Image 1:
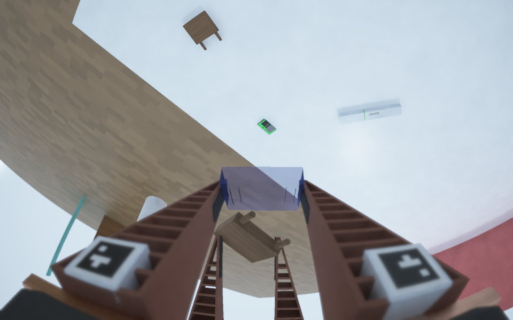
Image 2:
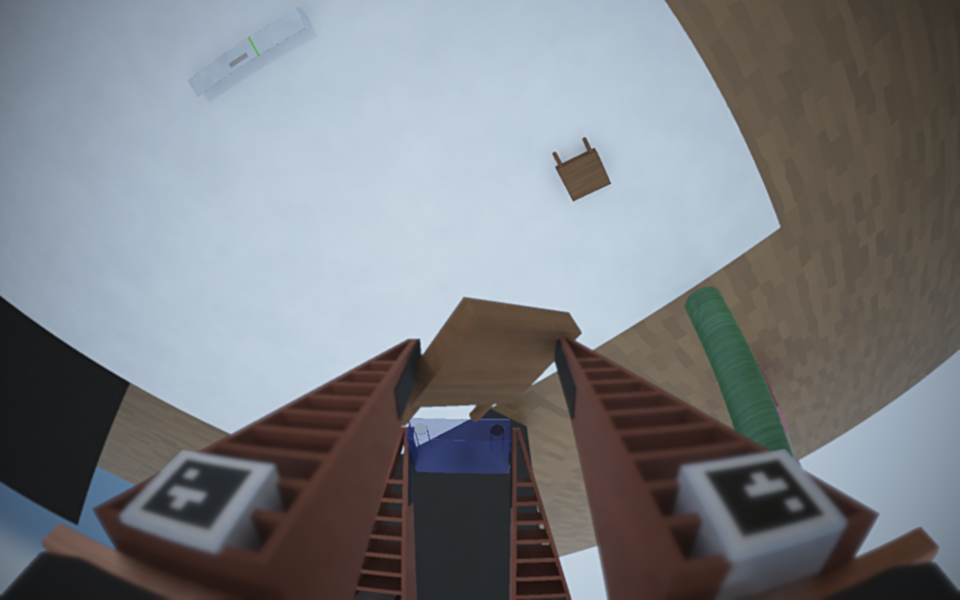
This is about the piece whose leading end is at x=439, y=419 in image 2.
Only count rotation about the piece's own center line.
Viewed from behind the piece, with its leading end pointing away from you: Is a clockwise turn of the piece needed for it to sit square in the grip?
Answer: Yes
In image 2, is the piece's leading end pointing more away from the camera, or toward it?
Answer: Away
